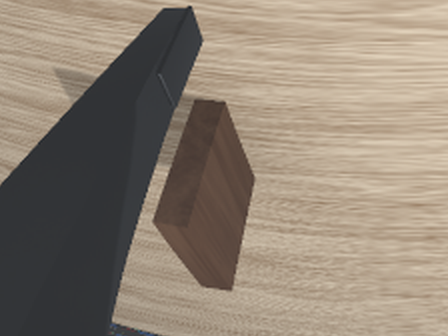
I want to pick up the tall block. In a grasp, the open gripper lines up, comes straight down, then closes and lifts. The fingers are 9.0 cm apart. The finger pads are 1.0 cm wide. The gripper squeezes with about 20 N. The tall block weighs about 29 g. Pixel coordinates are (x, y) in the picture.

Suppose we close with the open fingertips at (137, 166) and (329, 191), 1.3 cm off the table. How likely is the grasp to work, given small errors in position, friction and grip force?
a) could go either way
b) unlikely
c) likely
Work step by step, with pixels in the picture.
Way in: clear.
The fingers overlap it by 4.9 cm from their tips.
Width at the pads: 1.3 cm
Once gripped, the pads press on it head-on.
Weight: about 29 g
Center of mass: (211, 197), 1.5 cm horizontally from the middle of where it's gripped
The pads can hold that.
Answer: c
